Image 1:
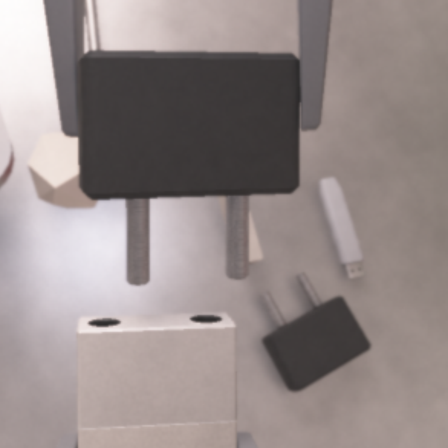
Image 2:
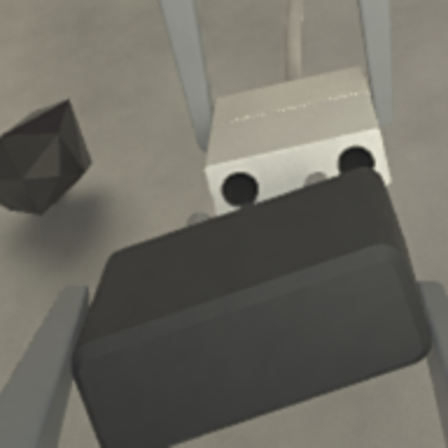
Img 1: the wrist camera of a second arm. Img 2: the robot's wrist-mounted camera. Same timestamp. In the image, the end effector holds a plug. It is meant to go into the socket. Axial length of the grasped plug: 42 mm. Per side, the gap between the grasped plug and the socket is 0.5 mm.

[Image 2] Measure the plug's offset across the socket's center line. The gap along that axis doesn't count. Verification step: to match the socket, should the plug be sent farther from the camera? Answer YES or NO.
NO
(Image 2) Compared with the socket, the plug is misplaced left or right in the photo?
Left
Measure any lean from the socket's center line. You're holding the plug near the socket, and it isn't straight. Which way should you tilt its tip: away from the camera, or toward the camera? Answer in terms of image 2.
toward
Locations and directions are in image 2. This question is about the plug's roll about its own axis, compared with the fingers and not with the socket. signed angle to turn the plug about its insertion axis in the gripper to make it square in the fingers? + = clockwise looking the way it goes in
+20°
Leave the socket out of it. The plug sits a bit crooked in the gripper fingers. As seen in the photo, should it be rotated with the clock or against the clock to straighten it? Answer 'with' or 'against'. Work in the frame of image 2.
with
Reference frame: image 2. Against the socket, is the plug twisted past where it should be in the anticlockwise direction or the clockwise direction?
anticlockwise
